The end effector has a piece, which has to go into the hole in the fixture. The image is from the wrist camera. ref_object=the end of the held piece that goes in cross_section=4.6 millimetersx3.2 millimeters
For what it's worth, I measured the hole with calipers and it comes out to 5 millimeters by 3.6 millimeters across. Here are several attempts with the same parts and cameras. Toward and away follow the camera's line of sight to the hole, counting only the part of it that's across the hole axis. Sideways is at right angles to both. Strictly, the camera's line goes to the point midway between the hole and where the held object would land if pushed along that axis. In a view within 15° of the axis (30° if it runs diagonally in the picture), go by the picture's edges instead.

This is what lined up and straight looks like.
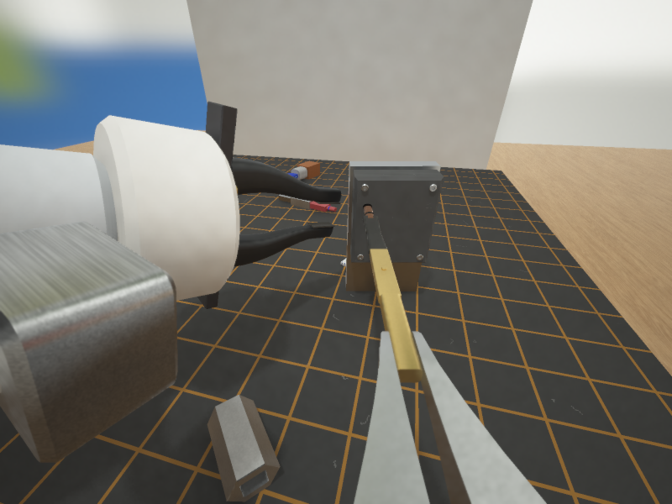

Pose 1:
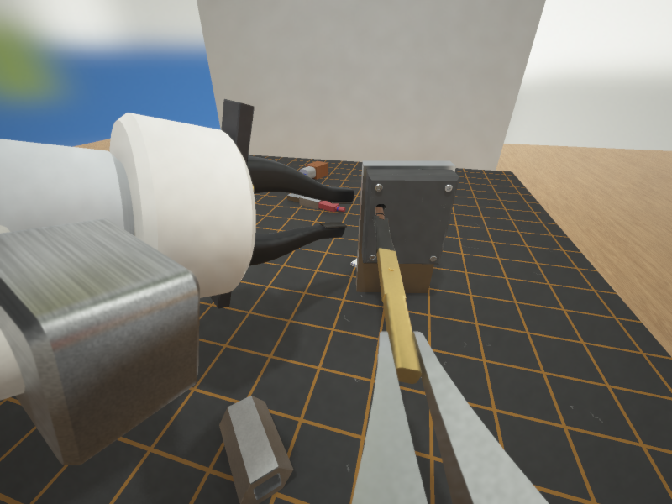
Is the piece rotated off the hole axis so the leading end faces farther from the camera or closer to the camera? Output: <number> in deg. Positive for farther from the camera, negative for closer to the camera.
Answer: 1
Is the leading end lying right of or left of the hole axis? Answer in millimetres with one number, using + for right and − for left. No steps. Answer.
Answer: -1.4
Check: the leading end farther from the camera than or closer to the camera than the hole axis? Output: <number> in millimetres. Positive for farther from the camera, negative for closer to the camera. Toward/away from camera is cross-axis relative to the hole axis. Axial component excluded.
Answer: 0.9
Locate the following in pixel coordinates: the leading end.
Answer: (378, 209)
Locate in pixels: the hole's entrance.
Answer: (380, 207)
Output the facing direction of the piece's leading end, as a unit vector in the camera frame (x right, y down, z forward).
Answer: [0.08, -0.52, 0.85]

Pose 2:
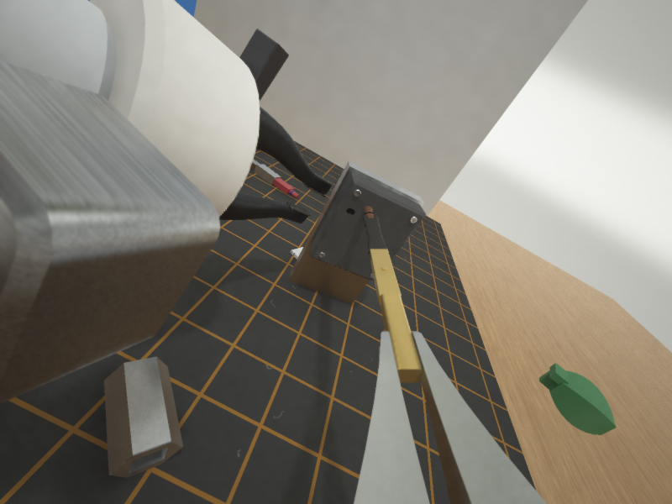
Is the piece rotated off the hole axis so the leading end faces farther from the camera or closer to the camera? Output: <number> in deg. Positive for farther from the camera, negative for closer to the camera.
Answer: 2
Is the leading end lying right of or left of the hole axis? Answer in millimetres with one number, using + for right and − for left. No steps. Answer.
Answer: 9.6
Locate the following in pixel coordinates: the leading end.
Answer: (367, 208)
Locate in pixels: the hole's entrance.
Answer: (350, 211)
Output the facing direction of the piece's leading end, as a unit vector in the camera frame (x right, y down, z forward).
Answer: [0.02, -0.53, 0.85]

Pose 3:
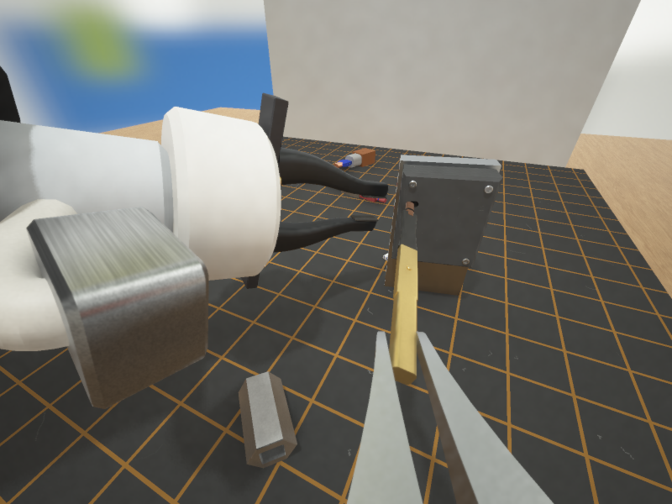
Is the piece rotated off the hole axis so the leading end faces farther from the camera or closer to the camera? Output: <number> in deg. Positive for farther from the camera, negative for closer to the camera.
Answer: 1
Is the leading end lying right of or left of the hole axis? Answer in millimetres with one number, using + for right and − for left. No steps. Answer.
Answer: -2.0
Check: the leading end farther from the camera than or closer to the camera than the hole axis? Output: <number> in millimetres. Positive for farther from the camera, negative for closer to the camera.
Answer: -0.4
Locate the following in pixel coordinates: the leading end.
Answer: (409, 204)
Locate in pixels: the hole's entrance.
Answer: (413, 204)
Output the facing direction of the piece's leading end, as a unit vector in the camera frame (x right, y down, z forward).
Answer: [0.25, -0.54, 0.80]

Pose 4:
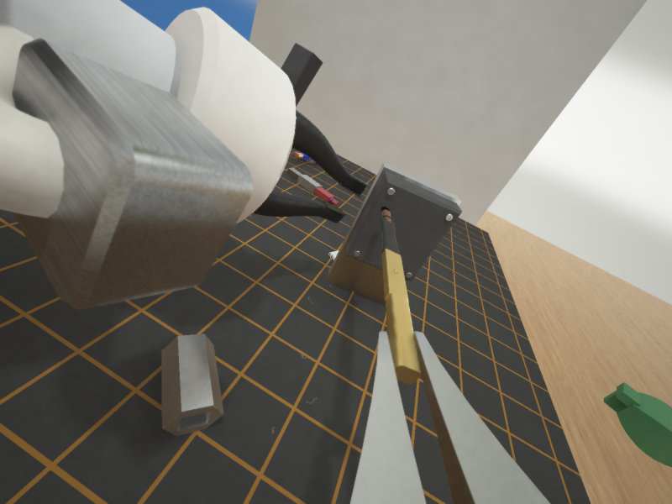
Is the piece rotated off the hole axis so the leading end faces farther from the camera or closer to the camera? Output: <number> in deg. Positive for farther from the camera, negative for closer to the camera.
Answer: 0
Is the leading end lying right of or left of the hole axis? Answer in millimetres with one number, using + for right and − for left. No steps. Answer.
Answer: 0.6
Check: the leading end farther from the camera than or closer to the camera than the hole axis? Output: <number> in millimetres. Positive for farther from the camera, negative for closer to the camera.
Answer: -0.9
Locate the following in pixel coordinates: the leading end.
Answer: (386, 212)
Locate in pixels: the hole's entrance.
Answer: (384, 210)
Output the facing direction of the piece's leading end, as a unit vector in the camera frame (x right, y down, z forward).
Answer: [0.13, -0.51, 0.85]

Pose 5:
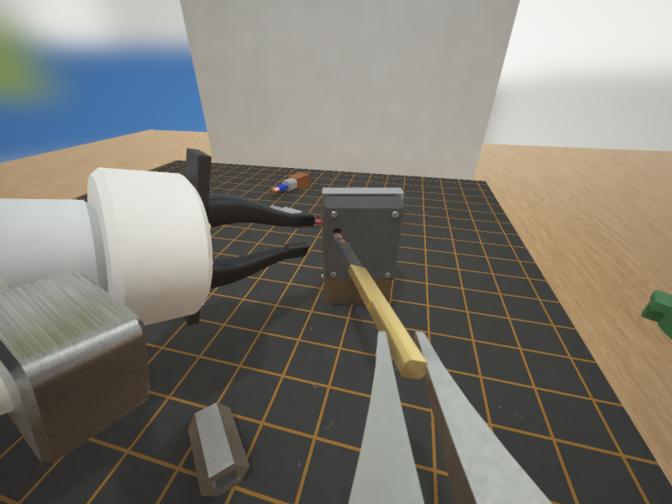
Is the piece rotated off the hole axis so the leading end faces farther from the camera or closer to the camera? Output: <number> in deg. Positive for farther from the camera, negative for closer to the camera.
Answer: 10
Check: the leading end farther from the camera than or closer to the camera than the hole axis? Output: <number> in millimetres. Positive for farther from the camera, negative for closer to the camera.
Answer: -3.3
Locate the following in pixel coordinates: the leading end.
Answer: (337, 236)
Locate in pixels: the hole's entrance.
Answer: (337, 231)
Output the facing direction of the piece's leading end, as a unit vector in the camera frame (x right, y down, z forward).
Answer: [-0.15, -0.37, 0.92]

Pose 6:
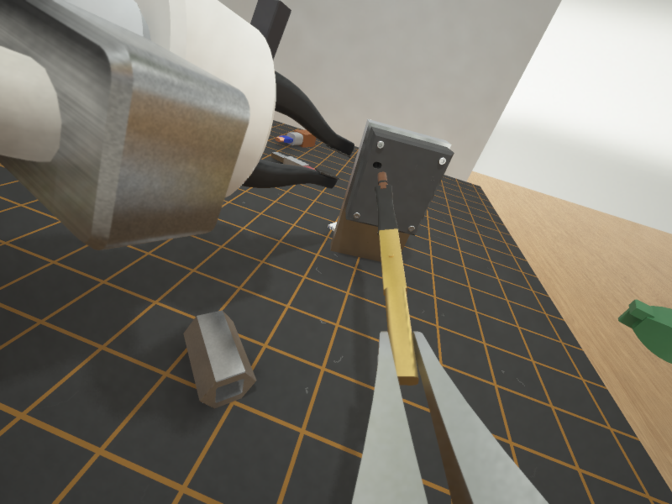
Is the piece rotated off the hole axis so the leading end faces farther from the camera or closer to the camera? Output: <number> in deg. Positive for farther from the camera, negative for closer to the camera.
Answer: -8
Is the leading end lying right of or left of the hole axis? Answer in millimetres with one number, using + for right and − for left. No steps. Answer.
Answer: 0.5
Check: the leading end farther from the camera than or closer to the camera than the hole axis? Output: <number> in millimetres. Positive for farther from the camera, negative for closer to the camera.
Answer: -1.0
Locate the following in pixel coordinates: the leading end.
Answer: (381, 174)
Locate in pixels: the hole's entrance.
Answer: (377, 165)
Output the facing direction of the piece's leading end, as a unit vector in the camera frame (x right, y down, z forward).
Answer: [0.08, -0.70, 0.71]

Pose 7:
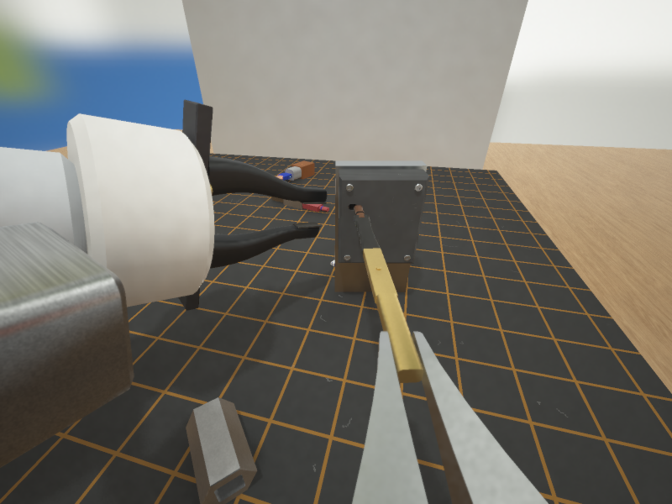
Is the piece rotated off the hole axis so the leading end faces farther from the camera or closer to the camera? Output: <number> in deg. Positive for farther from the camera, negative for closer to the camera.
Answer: -1
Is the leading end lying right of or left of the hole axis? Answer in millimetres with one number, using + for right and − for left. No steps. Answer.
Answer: 2.8
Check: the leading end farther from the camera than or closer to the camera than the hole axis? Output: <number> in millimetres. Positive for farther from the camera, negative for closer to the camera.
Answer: 0.8
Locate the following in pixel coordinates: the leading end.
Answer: (358, 207)
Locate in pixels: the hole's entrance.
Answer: (352, 207)
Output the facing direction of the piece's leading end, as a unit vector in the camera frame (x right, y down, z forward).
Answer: [-0.04, -0.53, 0.85]
